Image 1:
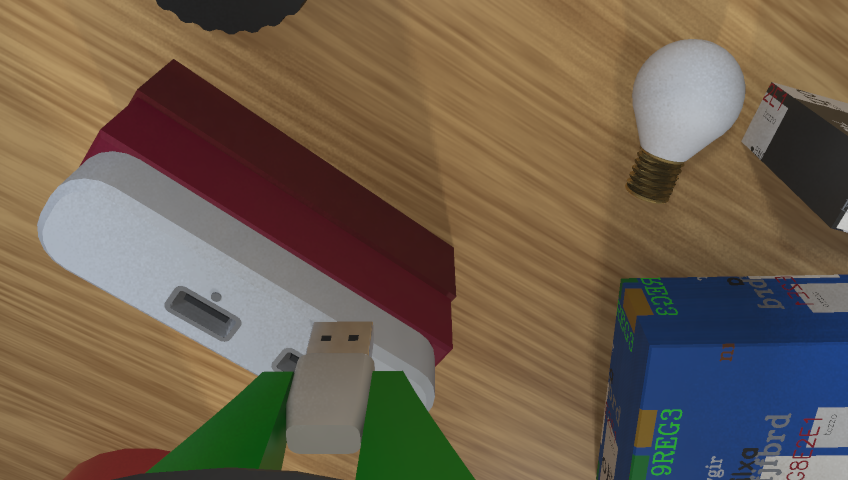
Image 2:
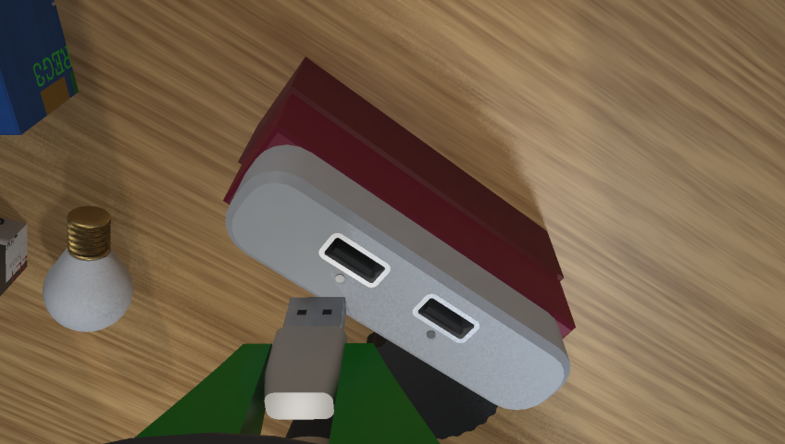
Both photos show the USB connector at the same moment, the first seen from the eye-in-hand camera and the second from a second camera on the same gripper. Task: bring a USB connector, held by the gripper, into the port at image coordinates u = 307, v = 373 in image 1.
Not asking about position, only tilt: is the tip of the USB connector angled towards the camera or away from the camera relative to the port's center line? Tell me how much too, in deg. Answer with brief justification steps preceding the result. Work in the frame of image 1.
Tip at (344, 330)
30 mm back along its center line: (323, 437)
If it were straight, that would be at (324, 436)
The difference has a component of 0.7 px away from the camera
At about 4.49 px/mm, that's 0.7 / 4.49 = 0.2 mm
Its tail end leans asin(0.2 / 30) = 0° that way
So: 0 degrees

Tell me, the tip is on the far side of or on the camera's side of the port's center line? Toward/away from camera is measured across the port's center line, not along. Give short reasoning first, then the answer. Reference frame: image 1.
Image 1: tip at (344, 330), port at (307, 373)
Image 2: tip at (318, 304), port at (354, 260)
Let g be the gap along the axis, d the offset away from image 1's camera, and s the offset to the right in image 1
s ≈ 5.4 mm
In image 1 it looks -9.9 mm out along the axis: 0.64 g + 0.77 d - 0.02 s = -9.9
In image 2 it looks 10.5 mm out along the axis: 0.54 g - 0.84 d - 0.08 s = 10.5
Solving: g = 0.2 mm, d = -12.9 mm
So: camera's side

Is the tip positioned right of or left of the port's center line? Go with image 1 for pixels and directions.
right

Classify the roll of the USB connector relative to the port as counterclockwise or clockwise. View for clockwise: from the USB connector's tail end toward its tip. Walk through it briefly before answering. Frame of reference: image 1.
Across its tip, its midline runs from (314, 330) to (373, 329)
Matched to the port, that would run from (319, 315) to (368, 344)
So it's rolled about 38° counterclockwise
So: counterclockwise
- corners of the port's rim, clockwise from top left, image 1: (288, 351), (339, 380), (326, 395), (275, 366)
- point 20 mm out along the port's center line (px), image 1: (291, 442)
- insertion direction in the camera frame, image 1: [0.01, -0.49, 0.87]
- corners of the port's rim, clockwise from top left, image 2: (337, 236), (386, 268), (371, 284), (323, 253)
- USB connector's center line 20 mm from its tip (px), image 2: (306, 366)
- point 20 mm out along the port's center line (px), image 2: (347, 319)
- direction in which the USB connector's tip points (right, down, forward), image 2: [0.01, -0.49, 0.87]
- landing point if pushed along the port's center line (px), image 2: (318, 304)
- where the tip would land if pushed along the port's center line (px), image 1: (344, 329)

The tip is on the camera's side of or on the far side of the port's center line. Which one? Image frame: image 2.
far side

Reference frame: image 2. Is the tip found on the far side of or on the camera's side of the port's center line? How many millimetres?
12.6 mm to the far side
